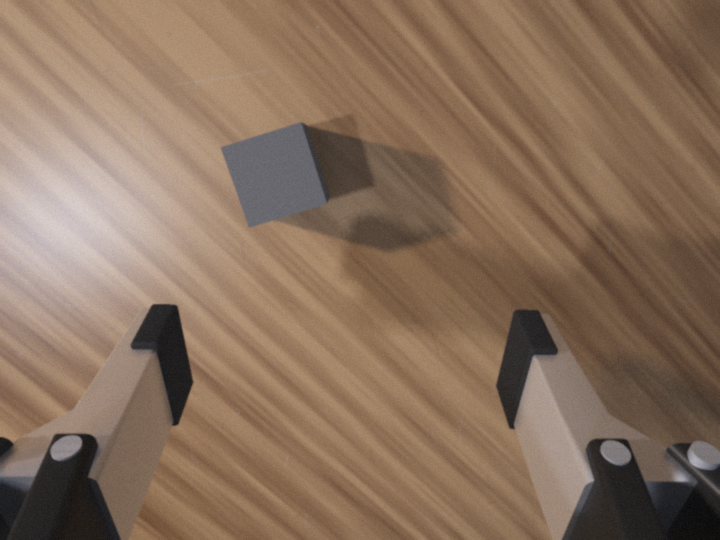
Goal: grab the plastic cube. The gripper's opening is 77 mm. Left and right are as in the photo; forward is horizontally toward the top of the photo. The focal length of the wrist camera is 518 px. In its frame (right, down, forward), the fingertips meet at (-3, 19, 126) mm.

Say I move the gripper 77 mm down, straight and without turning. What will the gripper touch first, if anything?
The table

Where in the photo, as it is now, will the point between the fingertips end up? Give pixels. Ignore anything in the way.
(347, 273)

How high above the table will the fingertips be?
-3 mm

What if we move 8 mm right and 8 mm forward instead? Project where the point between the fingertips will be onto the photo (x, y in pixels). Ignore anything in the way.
(378, 317)

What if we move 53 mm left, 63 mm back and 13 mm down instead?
(165, 535)

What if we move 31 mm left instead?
(218, 348)
